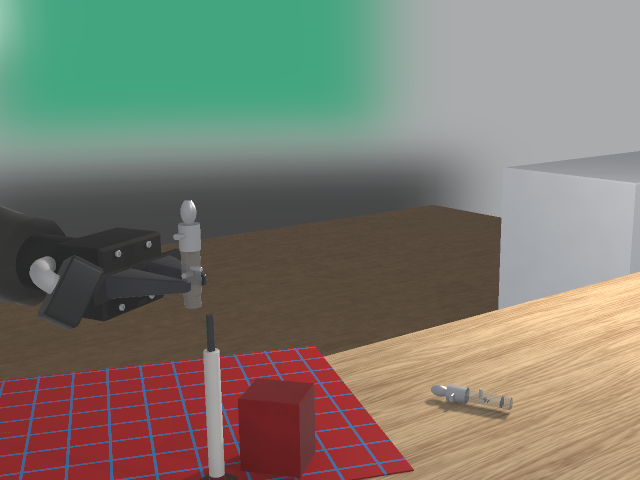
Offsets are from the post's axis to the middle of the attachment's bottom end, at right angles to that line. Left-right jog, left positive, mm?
-11.5 mm
